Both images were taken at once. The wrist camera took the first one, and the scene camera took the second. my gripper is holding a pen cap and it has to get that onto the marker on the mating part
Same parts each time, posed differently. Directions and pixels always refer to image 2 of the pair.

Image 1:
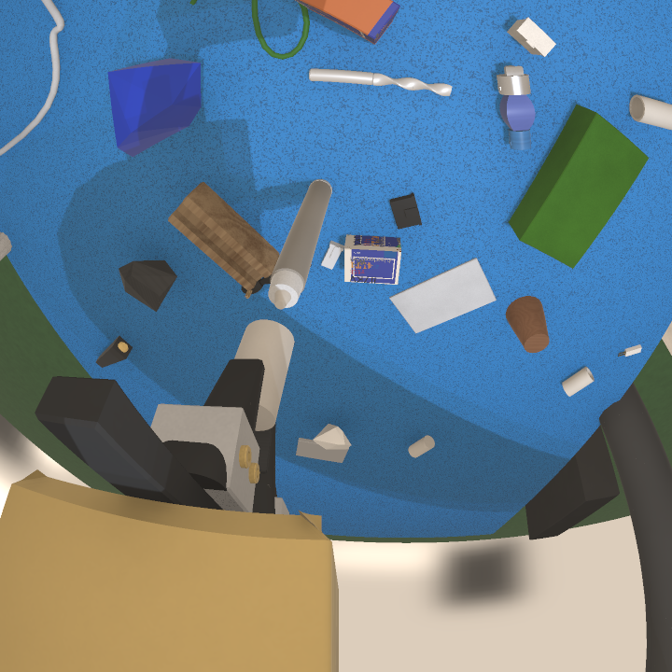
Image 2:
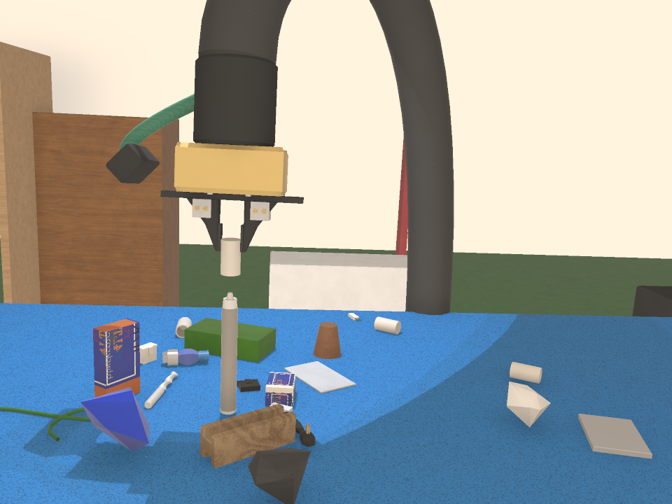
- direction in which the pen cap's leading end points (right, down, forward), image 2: [-0.05, 0.98, 0.20]

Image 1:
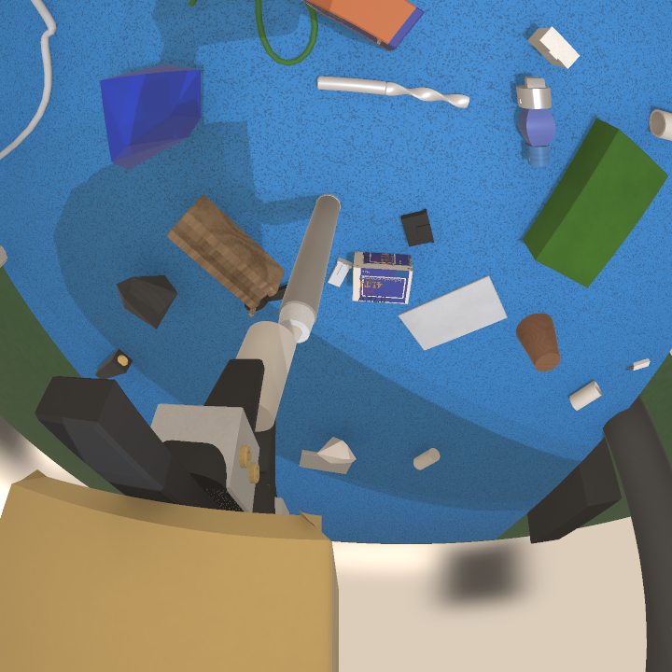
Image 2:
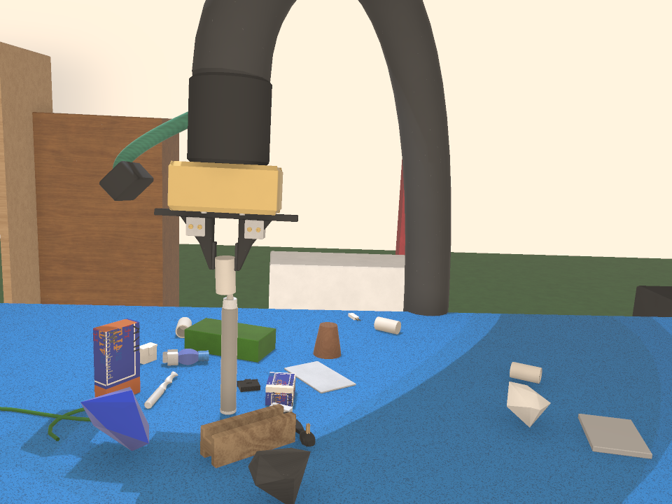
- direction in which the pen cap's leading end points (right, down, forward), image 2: [-0.01, 0.97, 0.23]

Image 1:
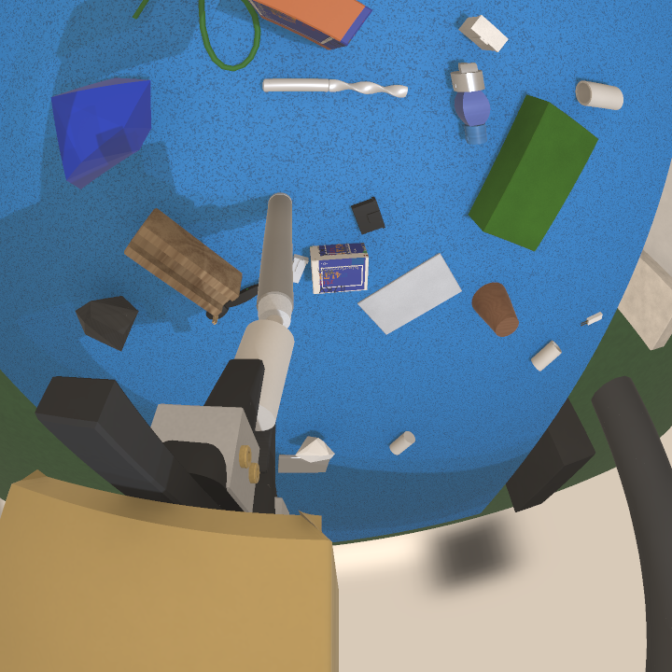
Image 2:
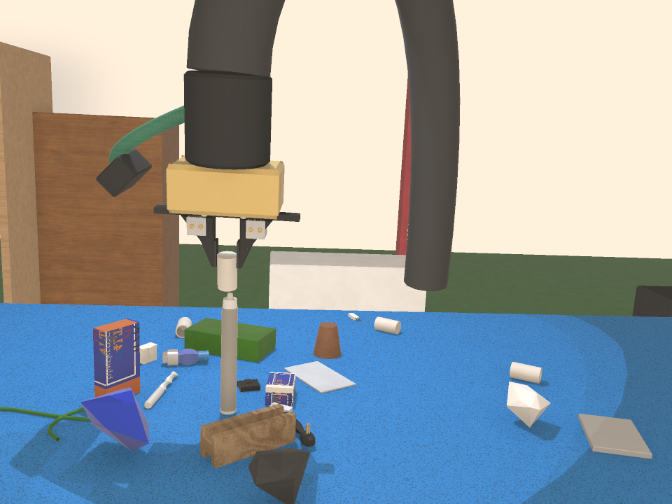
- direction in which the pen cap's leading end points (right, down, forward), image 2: [-0.06, 0.92, 0.39]

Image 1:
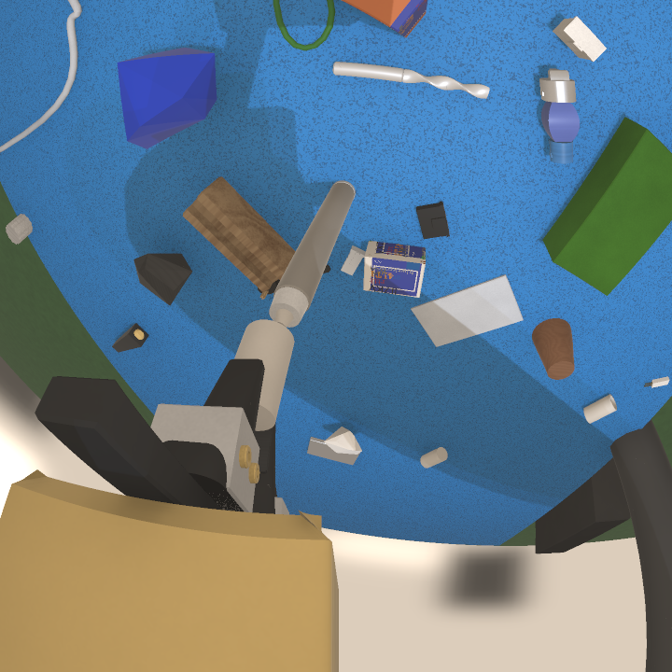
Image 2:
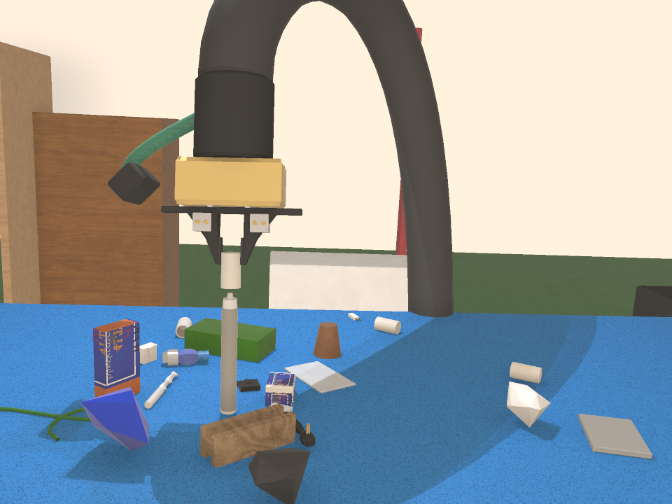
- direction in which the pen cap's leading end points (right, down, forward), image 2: [-0.02, 1.00, 0.09]

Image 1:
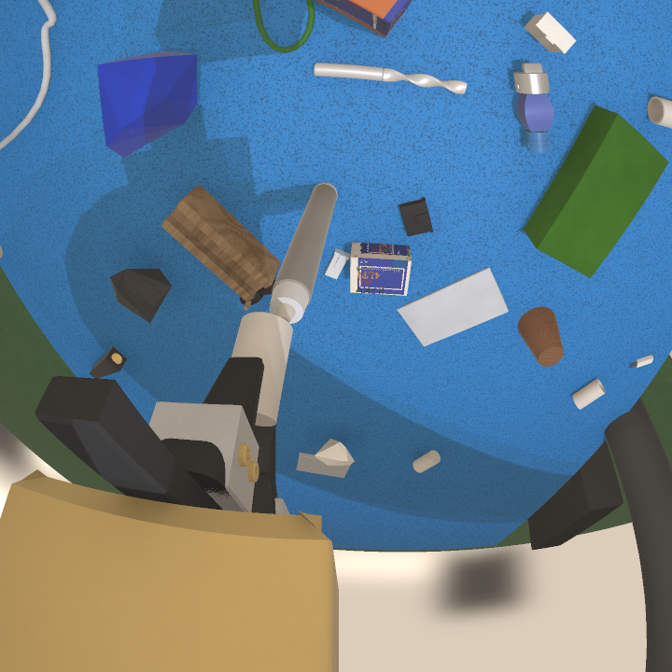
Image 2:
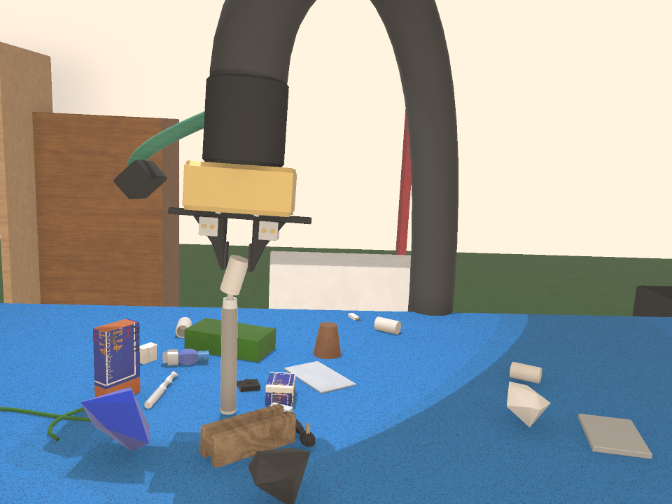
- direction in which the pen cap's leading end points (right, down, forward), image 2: [-0.32, 0.92, 0.20]
